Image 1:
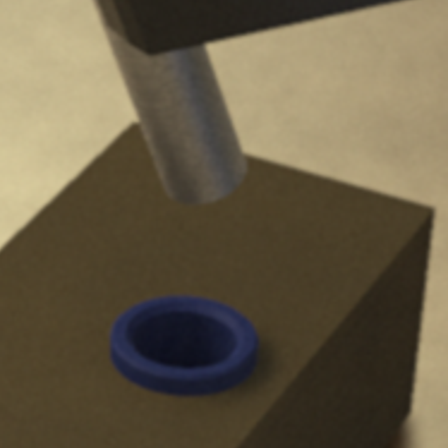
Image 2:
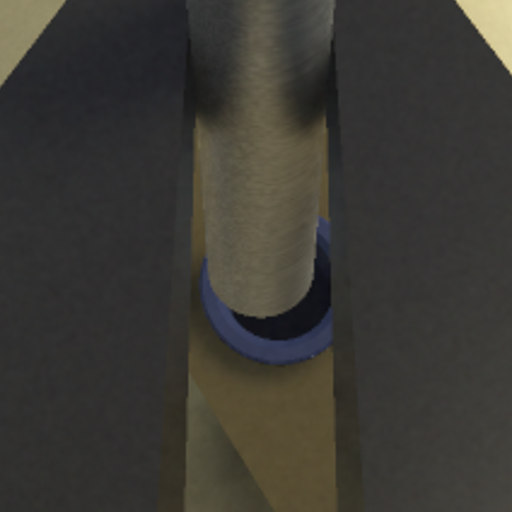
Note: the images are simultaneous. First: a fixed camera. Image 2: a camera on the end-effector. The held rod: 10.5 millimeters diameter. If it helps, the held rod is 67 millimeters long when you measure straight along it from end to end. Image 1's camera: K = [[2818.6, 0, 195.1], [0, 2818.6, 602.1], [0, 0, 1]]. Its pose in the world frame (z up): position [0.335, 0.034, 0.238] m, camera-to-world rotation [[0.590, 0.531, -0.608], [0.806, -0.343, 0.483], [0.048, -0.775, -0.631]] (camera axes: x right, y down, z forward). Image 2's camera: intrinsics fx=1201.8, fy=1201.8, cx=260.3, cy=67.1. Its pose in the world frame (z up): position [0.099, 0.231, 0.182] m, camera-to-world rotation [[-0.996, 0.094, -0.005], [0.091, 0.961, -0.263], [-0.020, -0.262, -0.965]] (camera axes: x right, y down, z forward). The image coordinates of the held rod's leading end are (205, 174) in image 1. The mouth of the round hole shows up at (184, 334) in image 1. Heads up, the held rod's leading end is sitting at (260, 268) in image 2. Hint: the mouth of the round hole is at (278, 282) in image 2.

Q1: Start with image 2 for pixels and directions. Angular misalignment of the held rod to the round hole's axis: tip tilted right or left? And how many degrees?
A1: 1° left
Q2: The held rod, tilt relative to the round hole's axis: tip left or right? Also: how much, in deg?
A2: 1° left
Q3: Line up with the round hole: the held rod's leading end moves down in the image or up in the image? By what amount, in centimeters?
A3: 0.1 cm up
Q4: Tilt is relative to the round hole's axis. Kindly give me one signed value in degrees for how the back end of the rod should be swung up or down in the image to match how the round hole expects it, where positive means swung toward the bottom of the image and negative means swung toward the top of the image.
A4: +21°
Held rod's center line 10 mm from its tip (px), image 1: (182, 112)
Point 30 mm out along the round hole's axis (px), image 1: (195, 127)
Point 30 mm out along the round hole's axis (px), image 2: (276, 254)
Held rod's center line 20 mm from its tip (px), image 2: (260, 161)
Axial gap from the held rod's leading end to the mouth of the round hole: 2.4 cm
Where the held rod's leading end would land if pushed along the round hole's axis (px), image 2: (264, 288)
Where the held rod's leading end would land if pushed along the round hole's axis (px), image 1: (196, 339)
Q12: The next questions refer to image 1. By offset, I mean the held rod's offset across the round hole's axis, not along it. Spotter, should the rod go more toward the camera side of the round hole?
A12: No
